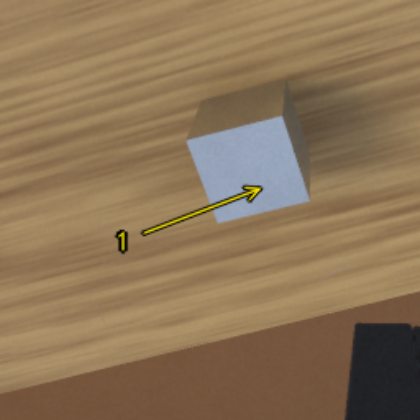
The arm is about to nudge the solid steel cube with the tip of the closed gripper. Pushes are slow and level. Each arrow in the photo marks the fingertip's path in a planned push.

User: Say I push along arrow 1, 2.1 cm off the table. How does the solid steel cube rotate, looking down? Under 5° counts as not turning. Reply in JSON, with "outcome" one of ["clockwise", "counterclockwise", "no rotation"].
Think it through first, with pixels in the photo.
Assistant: The push goes from (143, 233) to (259, 189).
In the photo, it goes mostly right.
The center of mass is at (253, 148). Projected to the push's height, it's at (250, 161).
The push's line passes below the center of mass.
Pushing right, below the center of mass, turns it counterclockwise.
Answer: {"outcome": "counterclockwise"}
